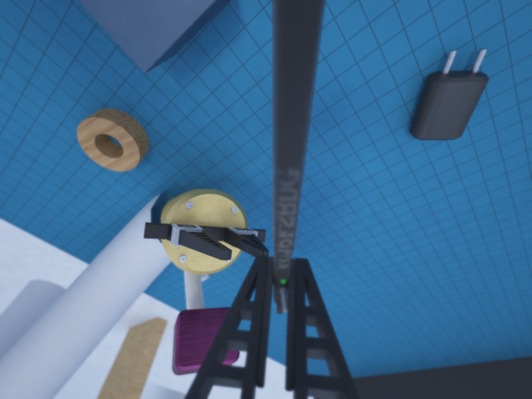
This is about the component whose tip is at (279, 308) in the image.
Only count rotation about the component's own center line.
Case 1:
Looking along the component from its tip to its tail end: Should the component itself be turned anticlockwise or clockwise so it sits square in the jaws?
Anticlockwise
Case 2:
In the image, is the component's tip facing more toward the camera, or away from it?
Away
